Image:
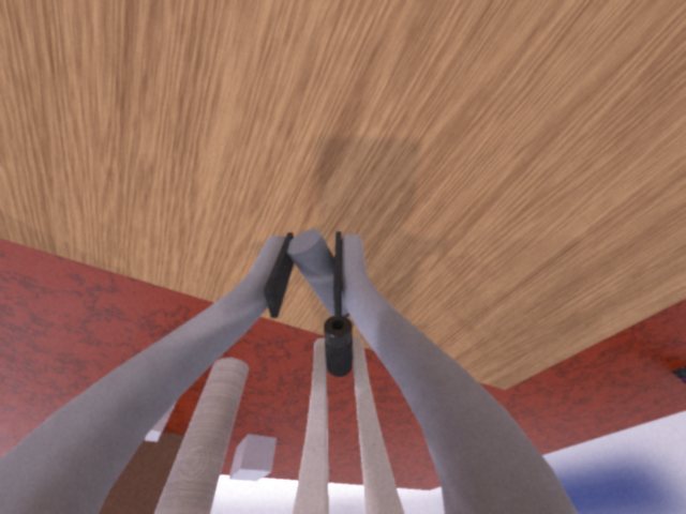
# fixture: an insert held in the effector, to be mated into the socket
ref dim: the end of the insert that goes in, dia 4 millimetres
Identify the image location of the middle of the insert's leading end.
(347, 313)
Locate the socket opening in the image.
(337, 325)
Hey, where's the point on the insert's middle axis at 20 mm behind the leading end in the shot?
(320, 269)
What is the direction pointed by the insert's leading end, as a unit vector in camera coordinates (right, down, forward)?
[0.38, 0.73, 0.57]
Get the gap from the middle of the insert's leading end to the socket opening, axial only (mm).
9
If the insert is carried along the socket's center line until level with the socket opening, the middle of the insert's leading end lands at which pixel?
(347, 331)
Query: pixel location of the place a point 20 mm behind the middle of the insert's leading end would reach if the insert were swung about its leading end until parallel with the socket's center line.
(347, 261)
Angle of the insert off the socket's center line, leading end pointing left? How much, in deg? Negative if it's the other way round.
-21
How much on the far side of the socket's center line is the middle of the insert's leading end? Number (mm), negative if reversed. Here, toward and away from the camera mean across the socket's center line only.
-3
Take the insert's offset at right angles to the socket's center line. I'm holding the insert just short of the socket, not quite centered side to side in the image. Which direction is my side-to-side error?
Rightward.
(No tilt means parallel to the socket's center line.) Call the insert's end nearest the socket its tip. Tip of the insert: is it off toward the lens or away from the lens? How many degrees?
Away from the lens, 5°
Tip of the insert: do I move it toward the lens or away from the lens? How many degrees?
Toward the lens, 5°
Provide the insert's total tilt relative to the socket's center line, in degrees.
22
